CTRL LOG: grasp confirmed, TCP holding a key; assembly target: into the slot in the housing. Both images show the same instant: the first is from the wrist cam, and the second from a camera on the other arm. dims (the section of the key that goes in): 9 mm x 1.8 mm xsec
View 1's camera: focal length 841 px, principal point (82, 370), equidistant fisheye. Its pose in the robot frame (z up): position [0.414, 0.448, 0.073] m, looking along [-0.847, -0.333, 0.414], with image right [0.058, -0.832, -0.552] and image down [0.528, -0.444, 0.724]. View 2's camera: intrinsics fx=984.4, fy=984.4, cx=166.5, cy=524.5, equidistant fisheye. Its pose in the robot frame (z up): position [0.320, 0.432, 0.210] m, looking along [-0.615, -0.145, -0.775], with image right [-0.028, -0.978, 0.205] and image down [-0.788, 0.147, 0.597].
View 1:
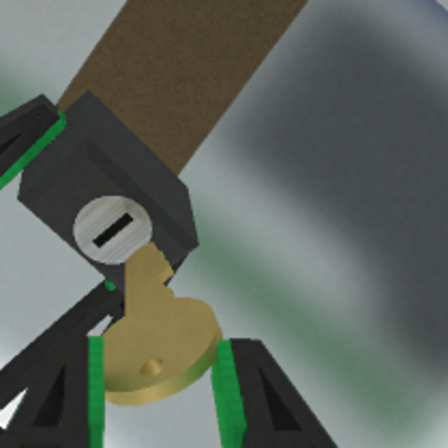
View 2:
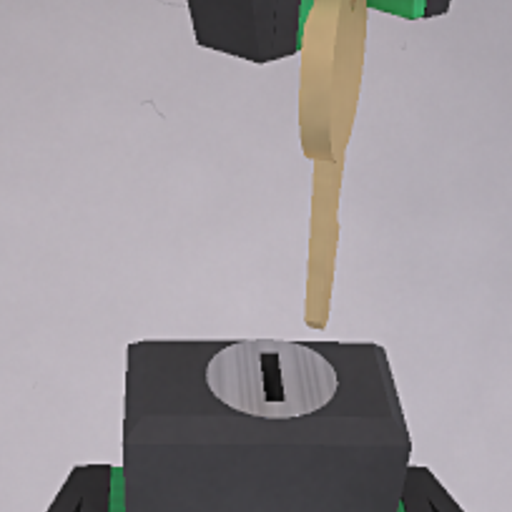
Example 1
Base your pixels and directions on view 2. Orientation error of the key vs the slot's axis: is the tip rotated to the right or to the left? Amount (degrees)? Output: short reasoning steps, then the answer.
Tip at (318, 322)
30 mm back along its center line: (335, 75)
If it were straight, that would be at (343, 75)
The difference has a component of 8.7 px to the left
At about 10.14 px/mm, that's 8.7 / 10.14 = 0.9 mm
Its back end leans asin(0.9 / 30) = 2° that way, so its tip points to the right
=> right, 2°
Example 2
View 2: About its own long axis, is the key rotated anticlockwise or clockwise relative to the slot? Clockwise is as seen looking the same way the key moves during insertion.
clockwise
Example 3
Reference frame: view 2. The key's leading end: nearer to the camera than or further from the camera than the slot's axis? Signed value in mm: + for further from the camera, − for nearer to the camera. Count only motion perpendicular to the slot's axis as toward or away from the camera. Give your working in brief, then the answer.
View 2: tip at (318, 322), slot at (271, 376)
View 1: tip at (148, 248), slot at (112, 230)
Let g be the gap along the axis, d the offset away from view 2's camera, and s the offset to the right in view 2
s ≈ 4.7 mm
In view 2 it looks 6.7 mm out along the axis: 0.8 g + 0.6 d - 0.02 s = 6.7
In view 1 it looks 6.7 mm across the axis (right is positive): 0.84 d + 0.54 s = 6.7
Solving: g = 4.8 mm, d = 5.0 mm
=> 5.0
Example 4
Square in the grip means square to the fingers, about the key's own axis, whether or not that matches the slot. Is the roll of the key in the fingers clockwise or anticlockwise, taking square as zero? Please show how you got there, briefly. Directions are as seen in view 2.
Across its tip, its midline runs from (310, 321) to (326, 323)
Square in the fingers, that would run from (312, 319) to (325, 325)
So it's rolled about 27° anticlockwise
=> anticlockwise
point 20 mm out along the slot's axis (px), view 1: (114, 286)
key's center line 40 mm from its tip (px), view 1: (155, 379)
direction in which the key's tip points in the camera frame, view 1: [0.04, -0.61, 0.80]
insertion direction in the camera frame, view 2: [0.00, 0.70, 0.71]
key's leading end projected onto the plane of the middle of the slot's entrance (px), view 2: (314, 356)
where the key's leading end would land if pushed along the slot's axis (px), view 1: (147, 235)
